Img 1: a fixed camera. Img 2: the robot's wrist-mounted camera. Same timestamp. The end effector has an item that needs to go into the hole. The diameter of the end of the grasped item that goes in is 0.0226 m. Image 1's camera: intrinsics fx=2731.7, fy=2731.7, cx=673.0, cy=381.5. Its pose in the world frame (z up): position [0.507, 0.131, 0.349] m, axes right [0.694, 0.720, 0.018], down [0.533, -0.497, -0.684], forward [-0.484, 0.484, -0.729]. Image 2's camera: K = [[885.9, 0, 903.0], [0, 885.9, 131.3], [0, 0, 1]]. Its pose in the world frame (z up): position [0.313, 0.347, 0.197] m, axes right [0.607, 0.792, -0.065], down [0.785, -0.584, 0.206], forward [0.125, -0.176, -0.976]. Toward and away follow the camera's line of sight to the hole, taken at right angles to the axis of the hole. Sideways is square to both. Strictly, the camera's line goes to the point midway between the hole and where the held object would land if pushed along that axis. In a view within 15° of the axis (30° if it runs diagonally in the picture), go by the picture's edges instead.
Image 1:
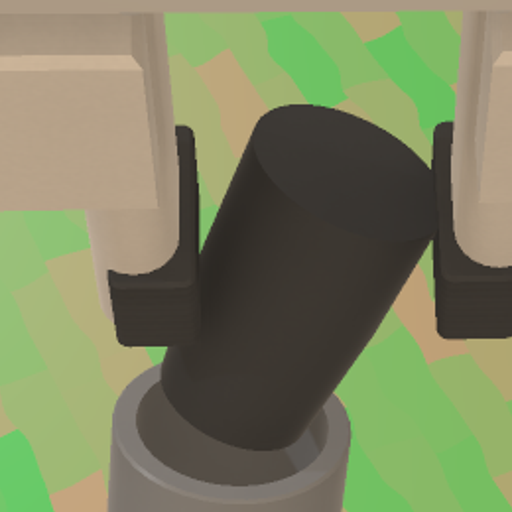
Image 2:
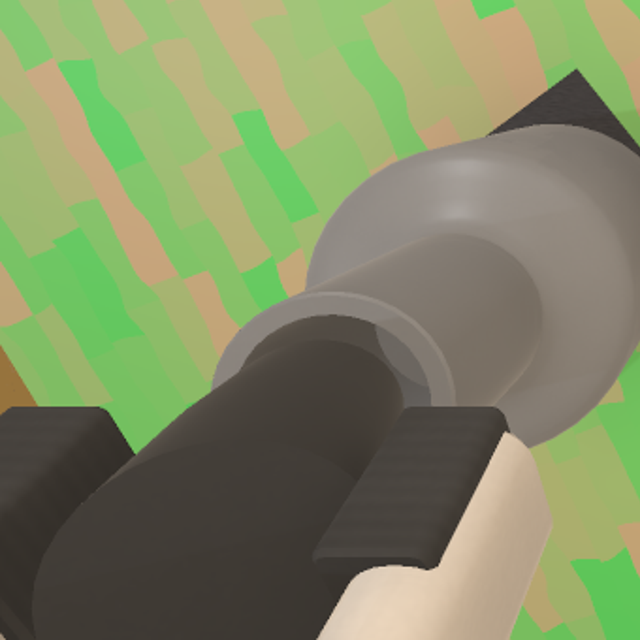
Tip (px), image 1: (234, 395)
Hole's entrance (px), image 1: (233, 422)
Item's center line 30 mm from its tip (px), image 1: (330, 210)
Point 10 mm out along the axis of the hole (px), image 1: (238, 359)
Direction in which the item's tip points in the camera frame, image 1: [-0.46, 0.72, 0.53]
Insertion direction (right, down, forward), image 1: [-0.17, 0.77, 0.61]
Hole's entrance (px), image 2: (333, 406)
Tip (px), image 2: (313, 418)
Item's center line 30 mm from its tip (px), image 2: (241, 545)
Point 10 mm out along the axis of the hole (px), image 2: (285, 441)
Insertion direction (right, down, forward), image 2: [-0.10, -0.08, 0.99]
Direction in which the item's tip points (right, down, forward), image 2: [-0.40, -0.08, 0.91]
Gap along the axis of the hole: 4 mm
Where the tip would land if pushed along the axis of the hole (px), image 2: (332, 404)
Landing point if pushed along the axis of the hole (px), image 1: (232, 421)

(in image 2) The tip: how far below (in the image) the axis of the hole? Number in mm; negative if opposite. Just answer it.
0

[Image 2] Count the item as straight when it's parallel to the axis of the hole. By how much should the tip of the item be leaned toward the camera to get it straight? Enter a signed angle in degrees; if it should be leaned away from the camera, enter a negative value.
14°

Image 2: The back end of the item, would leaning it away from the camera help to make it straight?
Yes

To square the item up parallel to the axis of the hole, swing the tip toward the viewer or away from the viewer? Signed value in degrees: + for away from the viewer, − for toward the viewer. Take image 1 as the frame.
1

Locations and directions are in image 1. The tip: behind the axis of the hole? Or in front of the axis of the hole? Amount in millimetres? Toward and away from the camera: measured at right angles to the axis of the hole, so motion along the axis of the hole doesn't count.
0 mm
